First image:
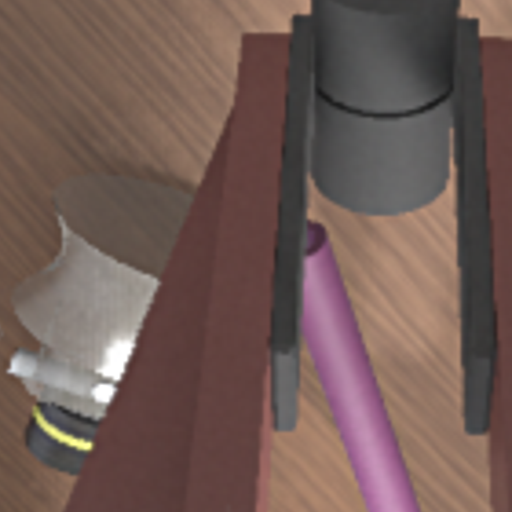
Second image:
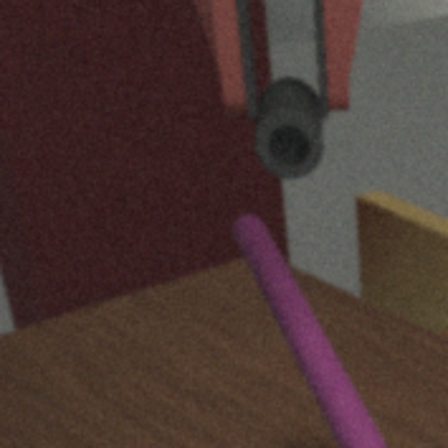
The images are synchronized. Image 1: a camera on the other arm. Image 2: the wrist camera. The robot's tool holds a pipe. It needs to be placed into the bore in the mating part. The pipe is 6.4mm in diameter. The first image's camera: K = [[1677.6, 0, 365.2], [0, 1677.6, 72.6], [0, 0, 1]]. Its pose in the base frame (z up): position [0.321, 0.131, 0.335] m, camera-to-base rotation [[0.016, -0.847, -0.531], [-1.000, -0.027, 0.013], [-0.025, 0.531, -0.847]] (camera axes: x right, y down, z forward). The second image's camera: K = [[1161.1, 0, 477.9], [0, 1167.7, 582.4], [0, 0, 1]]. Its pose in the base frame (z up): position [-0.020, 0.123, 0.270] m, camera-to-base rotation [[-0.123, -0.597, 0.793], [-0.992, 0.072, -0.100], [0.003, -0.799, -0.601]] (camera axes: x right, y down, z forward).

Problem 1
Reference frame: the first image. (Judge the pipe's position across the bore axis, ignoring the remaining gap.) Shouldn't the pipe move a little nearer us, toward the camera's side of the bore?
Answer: Yes
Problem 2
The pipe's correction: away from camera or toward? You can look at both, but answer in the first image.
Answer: Toward the camera.
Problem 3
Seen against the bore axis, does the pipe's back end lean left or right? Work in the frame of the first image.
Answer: Right
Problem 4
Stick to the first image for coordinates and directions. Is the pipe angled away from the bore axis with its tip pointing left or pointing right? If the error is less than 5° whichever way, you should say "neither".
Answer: Left
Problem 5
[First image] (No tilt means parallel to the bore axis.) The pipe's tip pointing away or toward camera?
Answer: toward
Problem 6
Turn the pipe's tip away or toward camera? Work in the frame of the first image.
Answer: away
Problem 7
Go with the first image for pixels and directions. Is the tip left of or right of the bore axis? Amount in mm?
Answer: Left, 8.4 mm
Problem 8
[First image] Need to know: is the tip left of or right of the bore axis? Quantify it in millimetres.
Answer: Left, 8.4 mm
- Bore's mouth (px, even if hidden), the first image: (380, 174)
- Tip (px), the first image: (299, 240)
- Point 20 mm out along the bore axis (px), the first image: (375, 324)
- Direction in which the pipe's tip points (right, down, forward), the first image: [-0.23, -0.78, -0.59]
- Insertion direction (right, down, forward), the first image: [0.02, -0.83, -0.56]
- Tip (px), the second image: (248, 230)
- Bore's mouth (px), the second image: (289, 146)
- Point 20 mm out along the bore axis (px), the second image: (288, 181)
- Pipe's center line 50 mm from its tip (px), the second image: (316, 358)
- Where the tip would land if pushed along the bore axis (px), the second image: (251, 197)
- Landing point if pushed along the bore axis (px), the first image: (298, 112)
